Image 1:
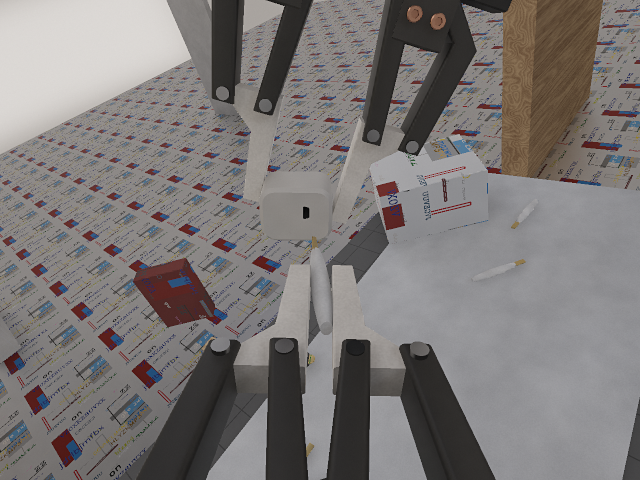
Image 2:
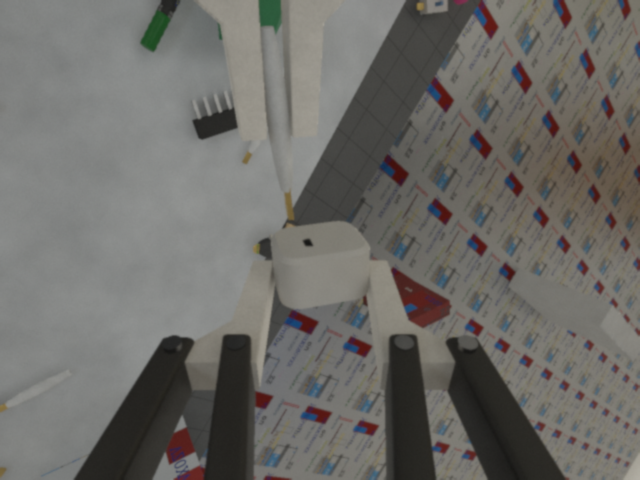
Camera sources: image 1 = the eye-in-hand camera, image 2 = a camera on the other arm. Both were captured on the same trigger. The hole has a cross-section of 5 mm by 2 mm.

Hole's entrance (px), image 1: [306, 212]
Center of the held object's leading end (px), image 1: [314, 241]
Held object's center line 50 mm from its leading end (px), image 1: [325, 323]
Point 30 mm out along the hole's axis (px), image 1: [303, 259]
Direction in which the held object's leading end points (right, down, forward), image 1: [-0.08, -0.44, 0.89]
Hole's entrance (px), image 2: [307, 242]
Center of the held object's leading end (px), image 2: [290, 216]
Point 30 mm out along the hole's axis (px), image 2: [303, 140]
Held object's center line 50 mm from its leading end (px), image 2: [267, 37]
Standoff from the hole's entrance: 4.7 mm
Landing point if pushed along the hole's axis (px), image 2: [291, 230]
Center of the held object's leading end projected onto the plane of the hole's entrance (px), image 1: [314, 234]

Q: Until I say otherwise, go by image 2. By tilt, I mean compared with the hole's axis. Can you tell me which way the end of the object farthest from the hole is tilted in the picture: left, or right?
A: Left

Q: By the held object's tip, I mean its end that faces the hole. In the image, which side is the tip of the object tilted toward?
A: Right

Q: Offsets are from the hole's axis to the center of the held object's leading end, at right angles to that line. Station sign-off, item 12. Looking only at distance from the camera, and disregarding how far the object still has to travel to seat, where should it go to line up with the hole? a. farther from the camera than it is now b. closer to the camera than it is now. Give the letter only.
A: b

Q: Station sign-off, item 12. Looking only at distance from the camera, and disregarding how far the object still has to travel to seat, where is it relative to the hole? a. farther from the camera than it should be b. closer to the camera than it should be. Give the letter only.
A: a

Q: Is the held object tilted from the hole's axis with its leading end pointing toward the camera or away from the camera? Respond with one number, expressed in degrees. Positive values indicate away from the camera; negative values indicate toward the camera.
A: 7.5

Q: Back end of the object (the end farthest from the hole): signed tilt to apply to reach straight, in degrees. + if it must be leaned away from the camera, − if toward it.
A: 7.5°
